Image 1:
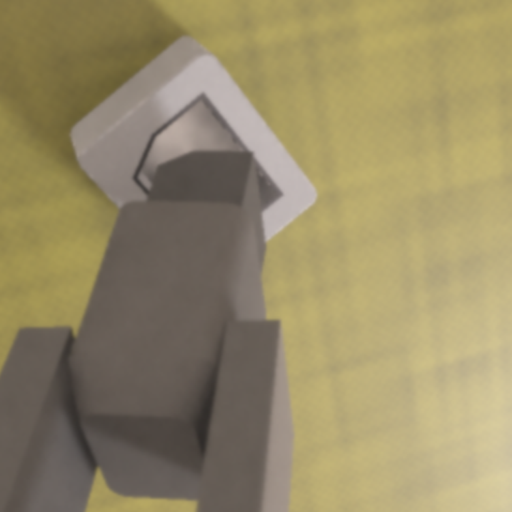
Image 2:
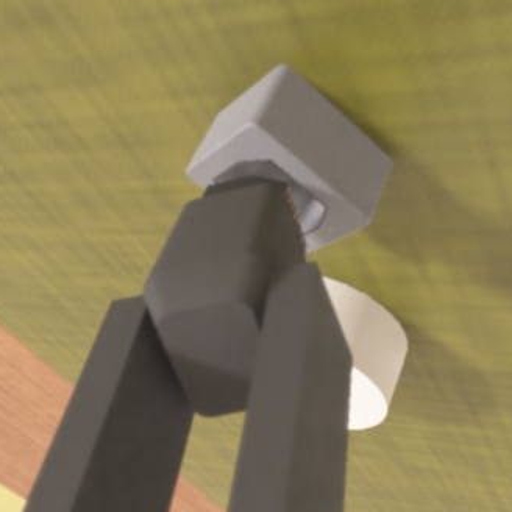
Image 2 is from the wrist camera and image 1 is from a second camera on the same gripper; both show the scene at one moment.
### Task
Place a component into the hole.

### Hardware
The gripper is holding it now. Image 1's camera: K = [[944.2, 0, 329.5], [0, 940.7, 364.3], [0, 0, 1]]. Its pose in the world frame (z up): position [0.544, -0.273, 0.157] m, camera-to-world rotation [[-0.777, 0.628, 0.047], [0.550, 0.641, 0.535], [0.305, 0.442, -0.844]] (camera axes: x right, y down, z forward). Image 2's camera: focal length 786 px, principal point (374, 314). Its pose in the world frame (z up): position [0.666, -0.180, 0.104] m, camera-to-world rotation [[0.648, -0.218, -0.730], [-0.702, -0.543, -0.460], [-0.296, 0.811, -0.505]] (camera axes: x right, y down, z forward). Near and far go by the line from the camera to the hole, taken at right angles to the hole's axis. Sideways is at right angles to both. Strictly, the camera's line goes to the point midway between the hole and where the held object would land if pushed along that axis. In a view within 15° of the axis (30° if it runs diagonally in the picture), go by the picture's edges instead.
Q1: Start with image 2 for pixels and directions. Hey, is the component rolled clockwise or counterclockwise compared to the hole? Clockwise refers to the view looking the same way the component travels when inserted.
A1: clockwise
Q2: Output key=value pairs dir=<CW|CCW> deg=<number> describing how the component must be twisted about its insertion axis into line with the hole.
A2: dir=CCW deg=30
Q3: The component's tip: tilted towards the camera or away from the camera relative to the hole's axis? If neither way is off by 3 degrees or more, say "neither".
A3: away
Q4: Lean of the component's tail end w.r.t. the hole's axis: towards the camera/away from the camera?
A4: towards
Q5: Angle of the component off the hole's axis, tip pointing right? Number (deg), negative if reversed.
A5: -4
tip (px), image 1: (213, 199)
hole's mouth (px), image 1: (203, 179)
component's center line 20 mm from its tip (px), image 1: (188, 297)
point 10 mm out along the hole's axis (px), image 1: (217, 198)
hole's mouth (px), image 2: (275, 198)
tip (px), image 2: (260, 221)
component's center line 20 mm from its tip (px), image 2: (246, 271)
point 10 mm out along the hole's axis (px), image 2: (256, 238)
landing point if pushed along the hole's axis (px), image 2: (274, 194)
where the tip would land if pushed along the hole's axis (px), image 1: (203, 186)
